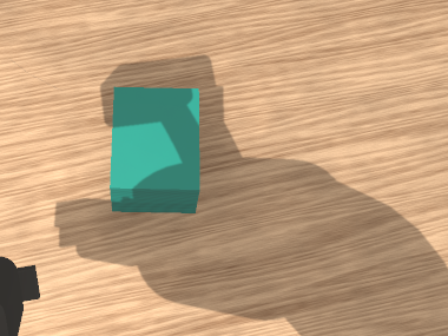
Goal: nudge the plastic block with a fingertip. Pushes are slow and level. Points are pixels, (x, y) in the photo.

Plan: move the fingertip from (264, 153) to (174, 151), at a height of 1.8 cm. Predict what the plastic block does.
It slides along with almost no turn.

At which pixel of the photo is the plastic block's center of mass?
(155, 150)
